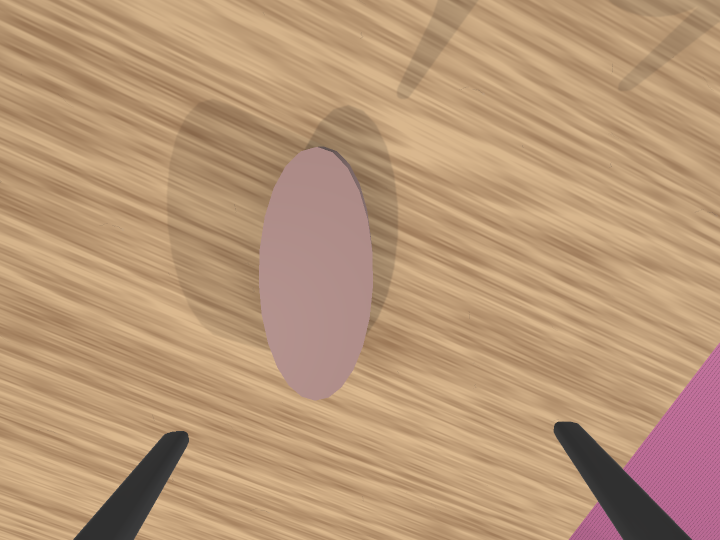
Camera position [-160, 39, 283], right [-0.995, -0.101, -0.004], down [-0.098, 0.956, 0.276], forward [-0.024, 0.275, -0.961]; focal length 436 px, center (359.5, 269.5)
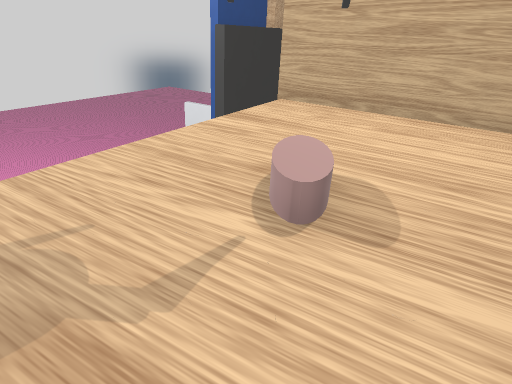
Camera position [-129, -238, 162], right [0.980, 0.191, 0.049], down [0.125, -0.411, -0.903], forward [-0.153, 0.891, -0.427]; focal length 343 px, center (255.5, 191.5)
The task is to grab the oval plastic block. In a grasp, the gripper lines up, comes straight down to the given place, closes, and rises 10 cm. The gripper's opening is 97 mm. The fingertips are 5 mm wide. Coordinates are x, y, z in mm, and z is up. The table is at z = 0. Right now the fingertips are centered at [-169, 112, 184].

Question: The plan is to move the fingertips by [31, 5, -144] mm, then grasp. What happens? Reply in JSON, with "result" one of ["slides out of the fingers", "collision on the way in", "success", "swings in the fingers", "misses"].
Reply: {"result": "success"}

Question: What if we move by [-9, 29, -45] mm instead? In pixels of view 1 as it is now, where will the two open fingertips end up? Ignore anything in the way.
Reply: [257, 427] and [510, 421]

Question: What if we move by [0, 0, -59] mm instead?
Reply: [245, 342] and [490, 335]
